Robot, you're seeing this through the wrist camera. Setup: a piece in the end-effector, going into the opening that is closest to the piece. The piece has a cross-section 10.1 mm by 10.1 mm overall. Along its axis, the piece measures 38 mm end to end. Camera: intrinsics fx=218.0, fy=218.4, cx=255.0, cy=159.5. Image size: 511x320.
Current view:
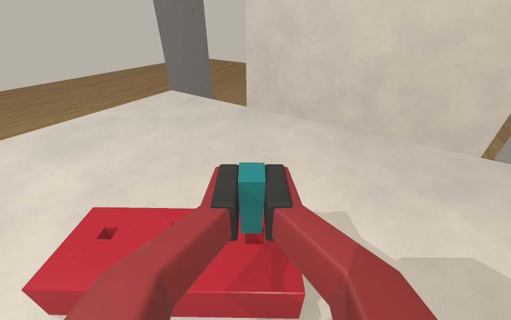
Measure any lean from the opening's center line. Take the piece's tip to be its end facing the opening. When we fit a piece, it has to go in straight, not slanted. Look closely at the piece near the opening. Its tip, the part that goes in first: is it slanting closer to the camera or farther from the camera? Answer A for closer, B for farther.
B

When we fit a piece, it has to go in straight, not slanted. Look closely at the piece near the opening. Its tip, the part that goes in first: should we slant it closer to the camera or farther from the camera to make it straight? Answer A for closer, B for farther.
A

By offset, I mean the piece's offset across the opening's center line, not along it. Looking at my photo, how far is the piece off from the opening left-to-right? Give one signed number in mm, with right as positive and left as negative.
-1.8 mm
